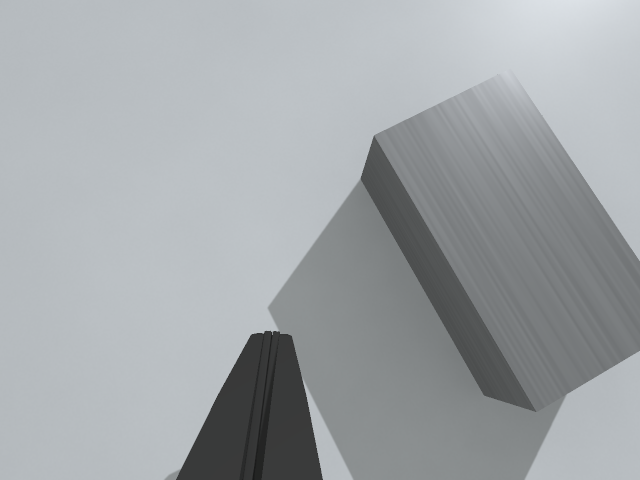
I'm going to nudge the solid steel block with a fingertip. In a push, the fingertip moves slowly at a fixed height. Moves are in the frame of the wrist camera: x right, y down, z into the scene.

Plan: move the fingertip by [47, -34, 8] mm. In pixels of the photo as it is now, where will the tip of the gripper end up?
[456, 207]

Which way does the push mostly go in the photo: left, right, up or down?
right

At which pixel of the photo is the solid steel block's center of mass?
[496, 240]

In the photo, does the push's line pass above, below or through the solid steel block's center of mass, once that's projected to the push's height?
Above it

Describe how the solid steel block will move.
It slides, and turns clockwise by about 20° (seen from above).
